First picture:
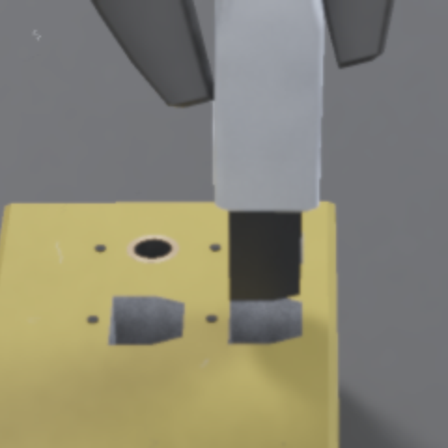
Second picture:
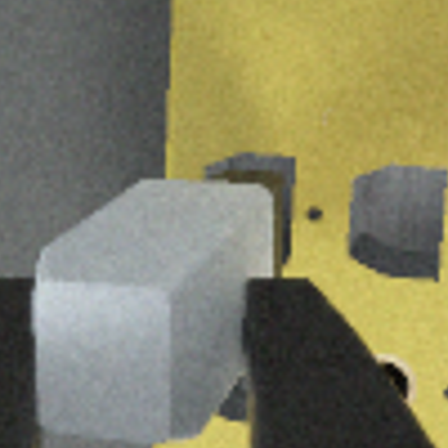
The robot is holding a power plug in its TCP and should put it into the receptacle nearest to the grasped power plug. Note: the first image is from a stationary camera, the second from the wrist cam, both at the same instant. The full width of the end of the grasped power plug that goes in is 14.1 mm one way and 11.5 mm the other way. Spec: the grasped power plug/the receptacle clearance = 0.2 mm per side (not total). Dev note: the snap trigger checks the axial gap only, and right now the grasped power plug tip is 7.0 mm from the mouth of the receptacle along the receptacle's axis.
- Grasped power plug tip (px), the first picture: [263, 280]
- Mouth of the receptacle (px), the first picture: [265, 319]
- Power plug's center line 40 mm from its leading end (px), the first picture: [268, 54]
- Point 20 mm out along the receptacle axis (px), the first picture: [262, 213]
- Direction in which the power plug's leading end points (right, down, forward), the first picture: [-0.07, 0.82, 0.57]
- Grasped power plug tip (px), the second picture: [238, 224]
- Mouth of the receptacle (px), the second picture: [247, 208]
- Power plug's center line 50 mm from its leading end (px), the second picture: [115, 348]
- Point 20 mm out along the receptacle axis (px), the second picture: [216, 238]
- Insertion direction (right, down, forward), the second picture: [0.22, -0.19, 0.96]
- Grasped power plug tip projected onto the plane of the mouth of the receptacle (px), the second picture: [248, 214]
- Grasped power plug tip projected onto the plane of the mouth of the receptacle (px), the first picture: [265, 316]
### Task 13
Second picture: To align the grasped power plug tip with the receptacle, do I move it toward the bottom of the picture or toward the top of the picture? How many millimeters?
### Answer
Up, 1 mm
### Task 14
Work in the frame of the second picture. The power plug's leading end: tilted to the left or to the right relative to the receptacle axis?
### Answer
Right
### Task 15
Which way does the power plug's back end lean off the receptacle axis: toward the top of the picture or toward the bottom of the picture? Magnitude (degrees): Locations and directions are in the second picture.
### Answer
Down, 3 degrees
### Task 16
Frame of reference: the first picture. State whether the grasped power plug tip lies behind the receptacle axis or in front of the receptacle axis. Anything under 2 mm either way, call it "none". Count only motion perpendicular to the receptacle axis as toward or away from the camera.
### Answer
none
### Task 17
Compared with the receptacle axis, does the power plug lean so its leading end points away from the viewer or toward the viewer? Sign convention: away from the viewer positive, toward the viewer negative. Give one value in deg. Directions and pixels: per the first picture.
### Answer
-3
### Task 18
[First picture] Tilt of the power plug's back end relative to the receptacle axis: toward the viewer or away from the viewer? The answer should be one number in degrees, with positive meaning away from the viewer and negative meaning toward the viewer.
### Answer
+3
